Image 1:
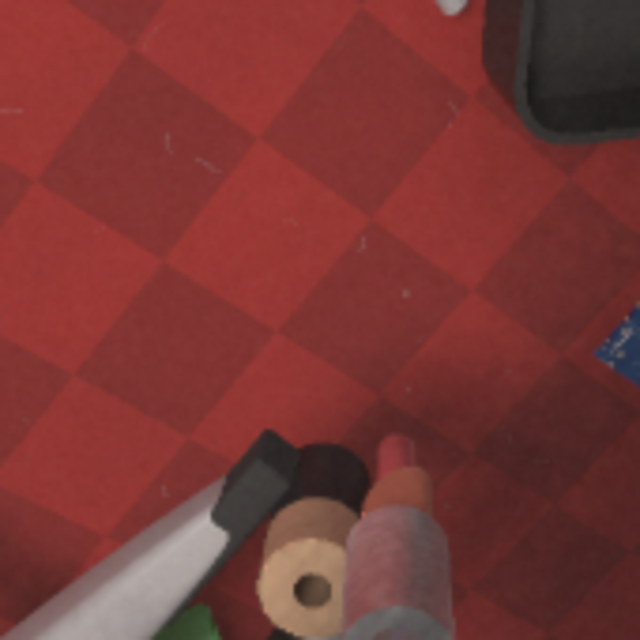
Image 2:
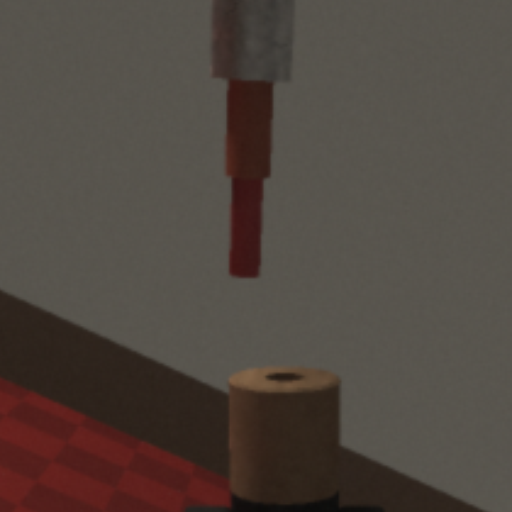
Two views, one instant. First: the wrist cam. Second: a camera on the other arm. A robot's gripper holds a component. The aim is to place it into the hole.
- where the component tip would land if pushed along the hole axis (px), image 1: (397, 423)
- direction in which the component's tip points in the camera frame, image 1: [0.02, -0.55, 0.84]
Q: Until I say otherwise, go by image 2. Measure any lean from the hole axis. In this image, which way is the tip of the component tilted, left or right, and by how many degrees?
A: Left, 3 degrees
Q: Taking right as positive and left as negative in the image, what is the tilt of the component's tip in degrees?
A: -3°
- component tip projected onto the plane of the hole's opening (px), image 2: (245, 342)
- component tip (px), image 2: (244, 275)
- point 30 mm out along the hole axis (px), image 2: (284, 128)
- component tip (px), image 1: (397, 450)
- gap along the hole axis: 10.0 mm
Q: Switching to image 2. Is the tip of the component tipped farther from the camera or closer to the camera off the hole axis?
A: farther
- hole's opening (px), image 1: (312, 591)
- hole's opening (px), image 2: (284, 377)
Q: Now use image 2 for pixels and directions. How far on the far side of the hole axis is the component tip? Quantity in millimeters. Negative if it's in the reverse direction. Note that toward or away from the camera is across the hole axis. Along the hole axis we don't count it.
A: 25.2
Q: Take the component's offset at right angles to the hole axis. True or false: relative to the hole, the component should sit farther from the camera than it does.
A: False
